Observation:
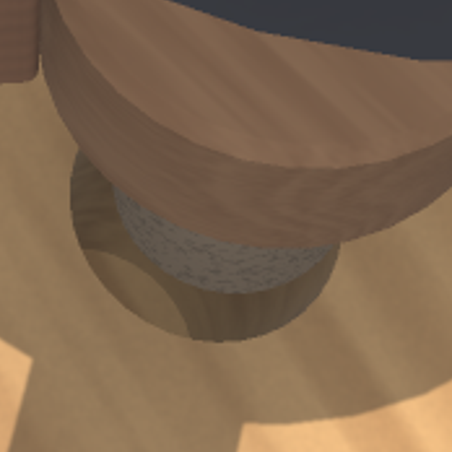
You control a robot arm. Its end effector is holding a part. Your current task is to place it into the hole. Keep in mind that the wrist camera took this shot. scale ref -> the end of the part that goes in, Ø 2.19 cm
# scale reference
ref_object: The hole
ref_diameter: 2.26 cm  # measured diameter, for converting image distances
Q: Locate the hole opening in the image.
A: x=207, y=206
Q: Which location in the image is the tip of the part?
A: x=233, y=178
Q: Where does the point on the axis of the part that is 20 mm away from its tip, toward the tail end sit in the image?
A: x=264, y=68
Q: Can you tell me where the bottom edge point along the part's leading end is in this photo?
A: x=236, y=293
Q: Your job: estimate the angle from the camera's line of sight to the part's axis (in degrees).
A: 22°
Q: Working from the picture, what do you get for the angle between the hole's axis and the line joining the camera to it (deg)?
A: 28°
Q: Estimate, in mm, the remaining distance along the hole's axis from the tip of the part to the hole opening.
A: 8 mm
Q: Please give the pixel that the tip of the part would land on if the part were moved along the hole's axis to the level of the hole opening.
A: x=203, y=214
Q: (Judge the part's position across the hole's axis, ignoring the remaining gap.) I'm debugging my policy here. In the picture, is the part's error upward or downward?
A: Downward
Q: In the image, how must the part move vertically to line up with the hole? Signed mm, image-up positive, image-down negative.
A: +1 mm
